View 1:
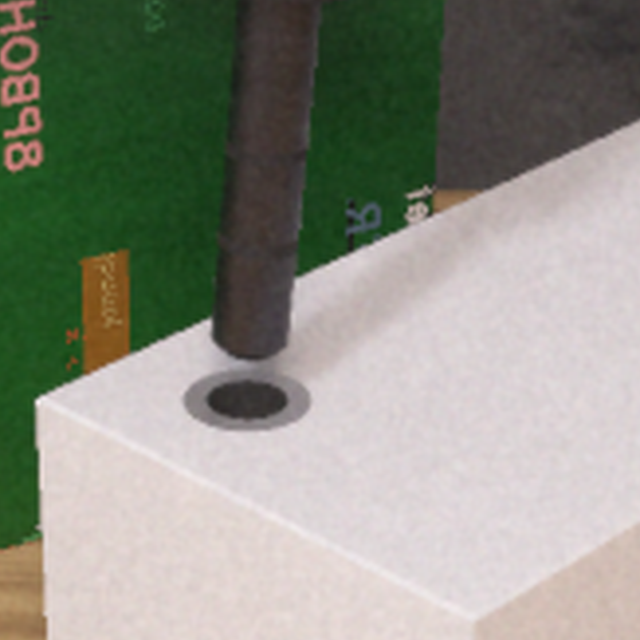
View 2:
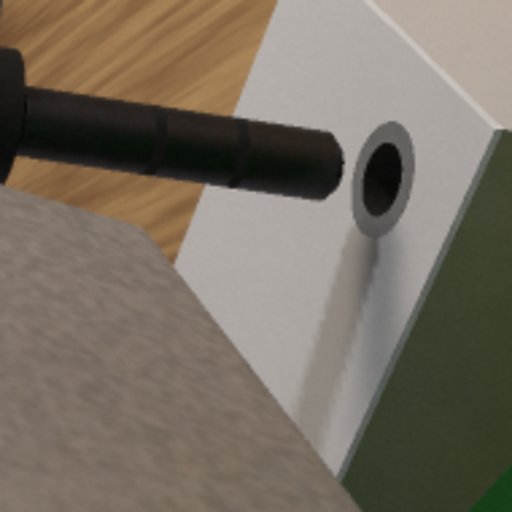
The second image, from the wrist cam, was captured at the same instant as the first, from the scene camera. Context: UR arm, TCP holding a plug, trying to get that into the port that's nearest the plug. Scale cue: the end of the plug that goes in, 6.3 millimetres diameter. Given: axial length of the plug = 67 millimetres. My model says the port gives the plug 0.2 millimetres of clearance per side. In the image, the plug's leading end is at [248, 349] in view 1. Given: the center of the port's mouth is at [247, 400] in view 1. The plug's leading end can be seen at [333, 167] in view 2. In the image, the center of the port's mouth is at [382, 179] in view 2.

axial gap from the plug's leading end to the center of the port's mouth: 4.7 mm
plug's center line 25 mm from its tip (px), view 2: [61, 126]
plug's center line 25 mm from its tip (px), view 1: [275, 43]
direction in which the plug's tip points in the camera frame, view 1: [-0.07, 0.83, 0.56]
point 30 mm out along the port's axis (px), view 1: [250, 43]
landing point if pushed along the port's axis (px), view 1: [248, 400]
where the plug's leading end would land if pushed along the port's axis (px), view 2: [381, 178]
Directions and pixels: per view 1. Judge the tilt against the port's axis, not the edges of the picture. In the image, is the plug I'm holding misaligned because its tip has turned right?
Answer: No
